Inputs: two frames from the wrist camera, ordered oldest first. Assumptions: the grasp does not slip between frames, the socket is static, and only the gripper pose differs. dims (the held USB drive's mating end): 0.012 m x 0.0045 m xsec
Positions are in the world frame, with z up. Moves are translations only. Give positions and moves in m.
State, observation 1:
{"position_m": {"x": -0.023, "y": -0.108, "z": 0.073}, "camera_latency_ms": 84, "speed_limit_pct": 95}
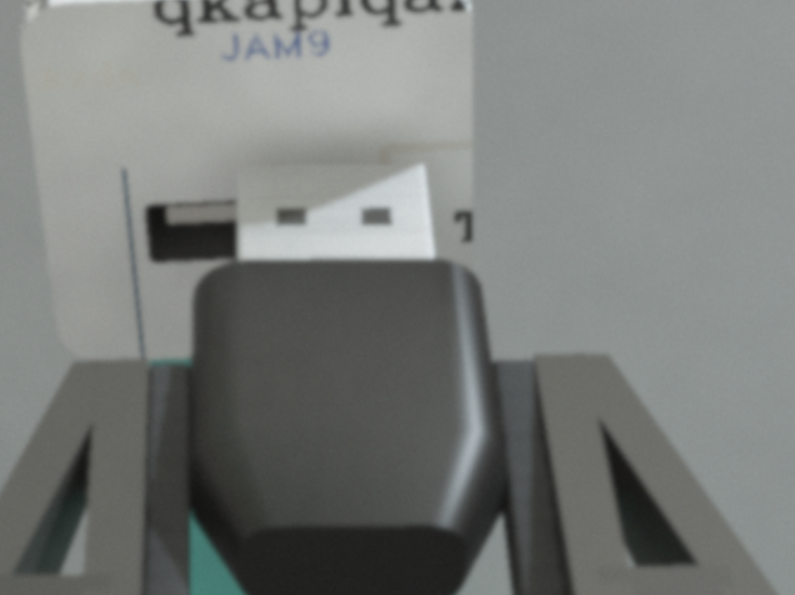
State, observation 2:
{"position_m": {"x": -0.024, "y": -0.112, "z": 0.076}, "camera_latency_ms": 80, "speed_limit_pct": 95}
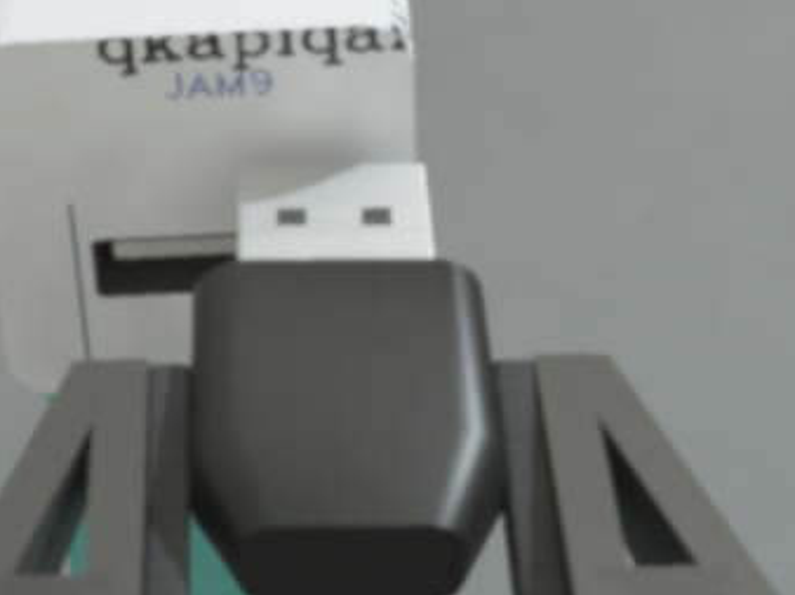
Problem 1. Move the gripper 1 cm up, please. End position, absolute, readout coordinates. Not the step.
{"x": -0.024, "y": -0.112, "z": 0.086}
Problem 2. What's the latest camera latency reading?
80 ms
